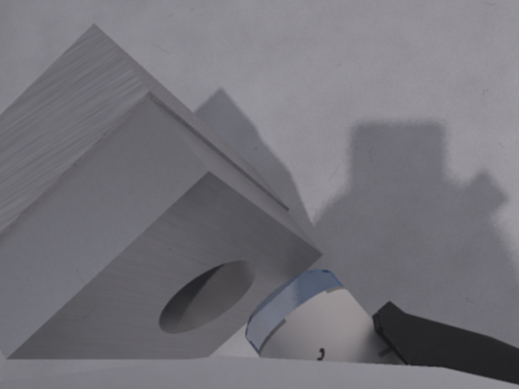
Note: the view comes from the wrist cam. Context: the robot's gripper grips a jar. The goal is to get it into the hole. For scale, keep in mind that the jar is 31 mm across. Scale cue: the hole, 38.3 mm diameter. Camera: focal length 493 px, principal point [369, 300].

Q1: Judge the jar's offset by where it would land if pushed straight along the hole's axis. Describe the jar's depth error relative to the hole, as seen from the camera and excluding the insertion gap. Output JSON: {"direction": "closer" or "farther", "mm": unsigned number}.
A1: {"direction": "closer", "mm": 28.9}

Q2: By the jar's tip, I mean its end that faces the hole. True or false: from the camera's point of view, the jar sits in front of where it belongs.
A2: True

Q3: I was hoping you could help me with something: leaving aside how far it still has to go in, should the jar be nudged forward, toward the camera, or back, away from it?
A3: back

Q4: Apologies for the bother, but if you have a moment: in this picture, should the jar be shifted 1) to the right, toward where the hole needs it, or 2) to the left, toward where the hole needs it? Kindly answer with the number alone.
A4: 2
